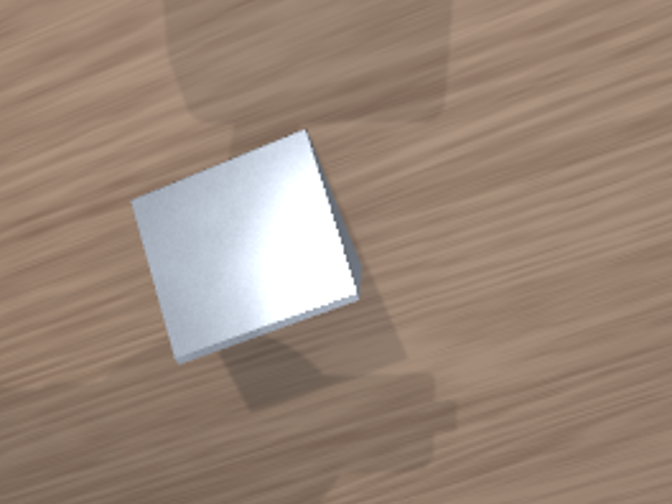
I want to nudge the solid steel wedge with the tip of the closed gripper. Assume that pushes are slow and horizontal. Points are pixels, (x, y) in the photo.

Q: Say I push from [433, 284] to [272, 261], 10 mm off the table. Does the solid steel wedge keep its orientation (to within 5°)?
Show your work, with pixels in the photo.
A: In the photo, it goes mostly left.
The center of mass is at [254, 261].
The push's line passes through the center of mass.
Pushing left, through the center of mass, slides it with almost no turn.
Answer: Yes.
